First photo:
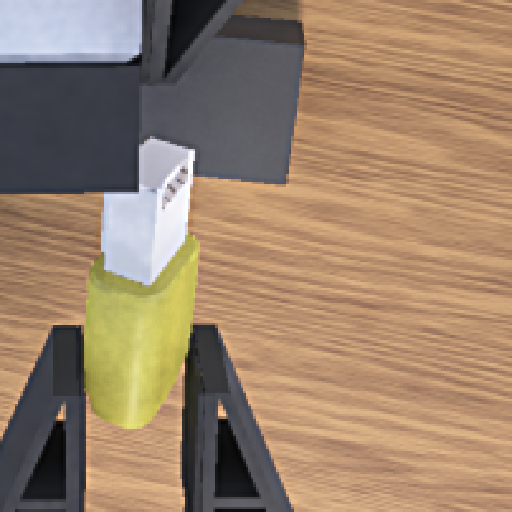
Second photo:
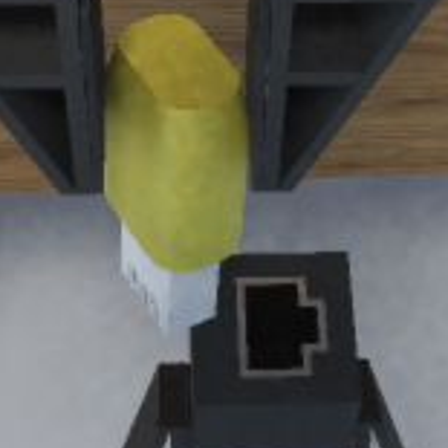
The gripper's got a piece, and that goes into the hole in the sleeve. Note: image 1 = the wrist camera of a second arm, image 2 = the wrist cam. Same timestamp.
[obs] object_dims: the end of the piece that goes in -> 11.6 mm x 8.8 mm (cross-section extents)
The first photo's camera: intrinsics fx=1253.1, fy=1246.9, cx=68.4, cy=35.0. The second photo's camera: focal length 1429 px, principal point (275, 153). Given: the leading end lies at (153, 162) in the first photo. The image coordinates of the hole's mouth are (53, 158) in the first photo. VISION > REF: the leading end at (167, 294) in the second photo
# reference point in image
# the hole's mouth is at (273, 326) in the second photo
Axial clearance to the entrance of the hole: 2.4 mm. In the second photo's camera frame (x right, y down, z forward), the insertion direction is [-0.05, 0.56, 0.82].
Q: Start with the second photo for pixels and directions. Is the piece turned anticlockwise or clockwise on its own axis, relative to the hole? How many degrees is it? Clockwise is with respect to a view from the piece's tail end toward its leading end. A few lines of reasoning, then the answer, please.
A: Across its leading end, its midline runs from (135, 307) to (198, 280)
Matched to the hole, that would run from (131, 293) to (203, 294)
So it's rolled about 29° anticlockwise
Answer: anticlockwise, 29°
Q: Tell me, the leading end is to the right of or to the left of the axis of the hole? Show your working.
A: Leading end at (167, 294), hole at (273, 326)
Gap along the axis ≈ 2.4 mm
Pushed straight in, it lands at (167, 303)
Its miss has a component of 106.2 px to the left
Scale that way ≈ 8.1 px/mm
Offset = 106.2 / 8.1 = 13.1 mm
Answer: left
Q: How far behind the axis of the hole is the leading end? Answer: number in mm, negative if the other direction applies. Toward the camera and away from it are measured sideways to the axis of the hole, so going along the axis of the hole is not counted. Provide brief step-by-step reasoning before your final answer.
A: The second photo: leading end at (167, 294), hole at (273, 326)
The first photo: leading end at (153, 162), hole at (53, 158)
Let g be the gap along the axis, d the offset away from the second photo's camera, and s the offset to the right in the second photo
s ≈ -13.1 mm
In the second photo it looks 2.6 mm out along the axis: 0.46 g + 0.88 d + 0.07 s = 2.6
In the first photo it looks 0.7 mm out along the axis: 0.91 g - 0.4 d + 0.02 s = 0.7
Solving: g = 2.3 mm, d = 2.8 mm
Answer: 2.8
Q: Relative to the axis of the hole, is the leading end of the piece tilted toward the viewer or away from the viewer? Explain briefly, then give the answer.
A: If it were straight, the piece would be seen about 29° from end-on
It's seen about 38° from end-on
Its tail end leans 38 - 29 = 9° away from the viewer, so its leading end points toward the viewer
Answer: toward
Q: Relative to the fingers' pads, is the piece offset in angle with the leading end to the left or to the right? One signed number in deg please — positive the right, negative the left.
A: -2
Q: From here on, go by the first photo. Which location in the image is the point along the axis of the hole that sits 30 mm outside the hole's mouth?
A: (55, 363)
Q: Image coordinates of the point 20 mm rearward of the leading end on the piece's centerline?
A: (142, 285)
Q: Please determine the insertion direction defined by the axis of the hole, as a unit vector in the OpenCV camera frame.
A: [0.00, -0.95, -0.31]
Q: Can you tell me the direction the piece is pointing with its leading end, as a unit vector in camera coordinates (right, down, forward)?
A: [0.04, -0.89, -0.45]
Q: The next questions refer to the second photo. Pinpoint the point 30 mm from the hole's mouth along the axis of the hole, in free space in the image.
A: (286, 194)
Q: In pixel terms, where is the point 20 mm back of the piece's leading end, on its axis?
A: (172, 185)
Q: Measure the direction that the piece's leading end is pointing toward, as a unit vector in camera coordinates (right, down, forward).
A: [-0.08, 0.68, 0.73]
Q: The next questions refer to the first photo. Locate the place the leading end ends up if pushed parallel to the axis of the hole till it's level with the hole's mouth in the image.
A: (153, 146)
